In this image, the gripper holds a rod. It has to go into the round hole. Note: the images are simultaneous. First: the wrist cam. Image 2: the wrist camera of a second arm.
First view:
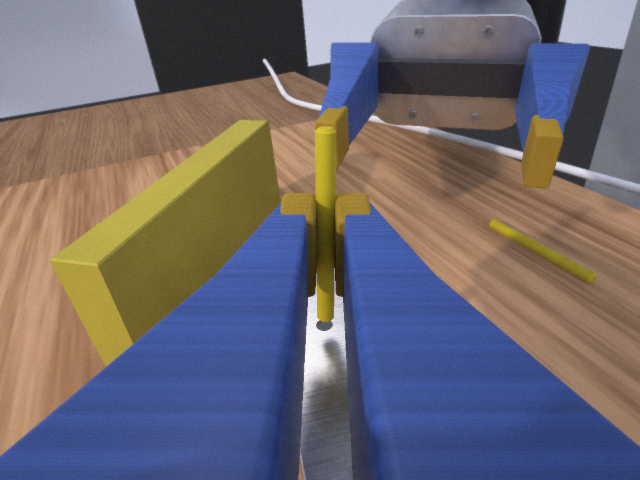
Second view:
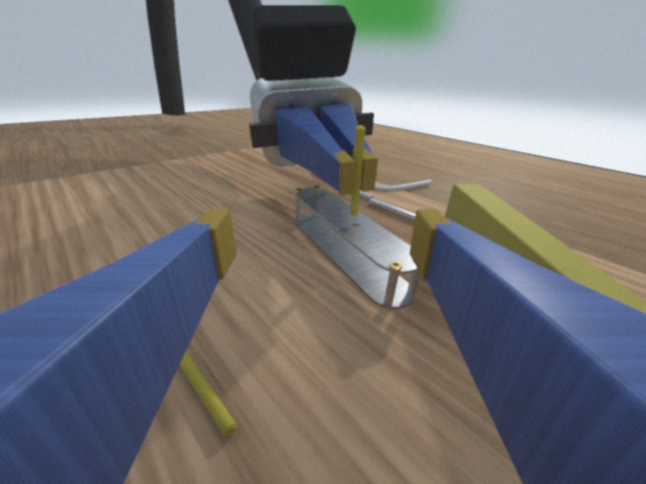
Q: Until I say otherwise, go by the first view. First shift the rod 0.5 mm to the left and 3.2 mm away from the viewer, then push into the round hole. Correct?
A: No. Tilt the rod's upper end 5 degrees to the left and 6 degrees toward the viewer, pivoting on its leading end. Then make that move, and guide it straight in.
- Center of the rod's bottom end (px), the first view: [325, 318]
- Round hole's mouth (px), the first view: [324, 324]
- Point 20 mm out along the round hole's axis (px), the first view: [319, 272]
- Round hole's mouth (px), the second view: [356, 225]
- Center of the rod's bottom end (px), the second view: [354, 215]
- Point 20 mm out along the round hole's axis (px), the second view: [359, 196]
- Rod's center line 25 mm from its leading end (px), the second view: [356, 179]
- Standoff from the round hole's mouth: 5.5 mm
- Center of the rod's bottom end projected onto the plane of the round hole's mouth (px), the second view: [353, 223]
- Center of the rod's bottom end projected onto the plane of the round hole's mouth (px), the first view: [326, 332]
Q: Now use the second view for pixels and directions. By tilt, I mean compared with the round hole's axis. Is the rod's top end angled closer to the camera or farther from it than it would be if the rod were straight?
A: It's angled closer to the camera.
